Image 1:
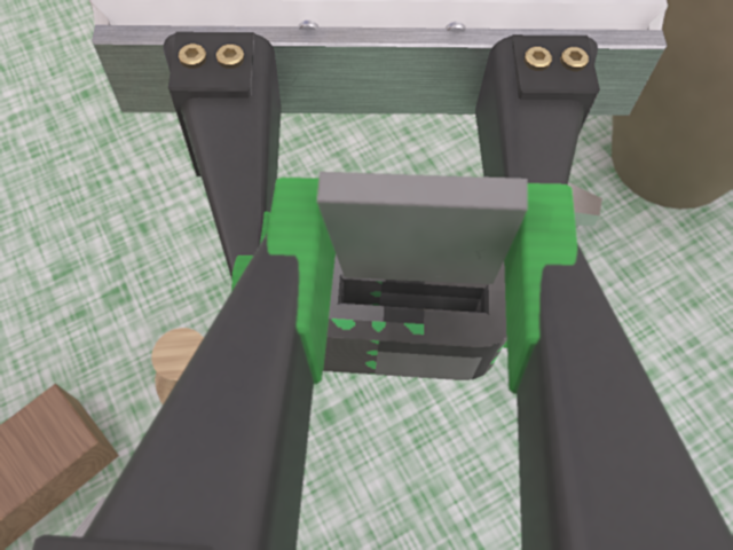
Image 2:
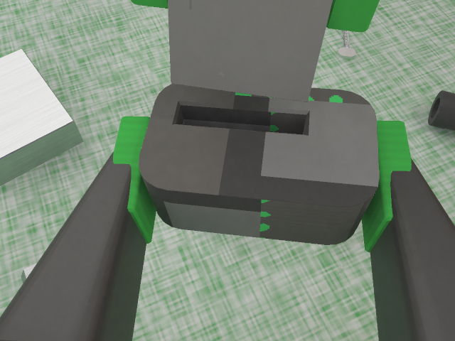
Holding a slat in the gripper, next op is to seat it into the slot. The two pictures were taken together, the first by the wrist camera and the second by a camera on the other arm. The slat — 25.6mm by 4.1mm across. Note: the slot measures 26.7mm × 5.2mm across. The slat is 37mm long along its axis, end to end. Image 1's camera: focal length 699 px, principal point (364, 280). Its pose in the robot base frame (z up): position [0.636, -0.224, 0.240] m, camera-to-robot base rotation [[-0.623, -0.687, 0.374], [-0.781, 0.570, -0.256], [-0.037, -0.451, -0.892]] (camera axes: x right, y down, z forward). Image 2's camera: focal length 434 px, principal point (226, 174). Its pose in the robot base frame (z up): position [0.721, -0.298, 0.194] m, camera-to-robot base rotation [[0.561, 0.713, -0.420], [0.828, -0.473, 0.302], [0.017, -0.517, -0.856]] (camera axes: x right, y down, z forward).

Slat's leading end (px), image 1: (418, 269)
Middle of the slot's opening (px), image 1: (413, 294)
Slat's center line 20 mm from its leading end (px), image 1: (419, 233)
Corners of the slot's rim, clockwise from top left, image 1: (343, 277), (485, 286), (485, 311), (340, 302)
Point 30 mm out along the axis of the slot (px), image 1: (432, 204)
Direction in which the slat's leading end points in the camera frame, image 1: [0.06, 0.25, 0.97]
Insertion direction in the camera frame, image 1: [-0.03, 0.46, 0.89]
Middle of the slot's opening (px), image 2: (241, 117)
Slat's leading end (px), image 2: (239, 87)
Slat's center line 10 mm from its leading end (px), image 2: (244, 38)
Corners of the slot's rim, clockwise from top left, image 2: (180, 103), (306, 112), (305, 133), (175, 122)
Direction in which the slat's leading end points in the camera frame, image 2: [-0.06, 0.69, 0.73]
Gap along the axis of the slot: 9.3 mm
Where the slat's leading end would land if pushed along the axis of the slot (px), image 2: (240, 118)
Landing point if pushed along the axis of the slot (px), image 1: (413, 293)
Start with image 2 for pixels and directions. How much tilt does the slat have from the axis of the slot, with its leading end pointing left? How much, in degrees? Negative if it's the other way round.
6
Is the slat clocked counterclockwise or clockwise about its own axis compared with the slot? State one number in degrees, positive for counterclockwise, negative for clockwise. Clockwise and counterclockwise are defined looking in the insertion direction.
-1
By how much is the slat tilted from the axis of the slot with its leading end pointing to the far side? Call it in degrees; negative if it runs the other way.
-12
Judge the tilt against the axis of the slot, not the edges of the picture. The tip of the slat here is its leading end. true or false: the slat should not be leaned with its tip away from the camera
false
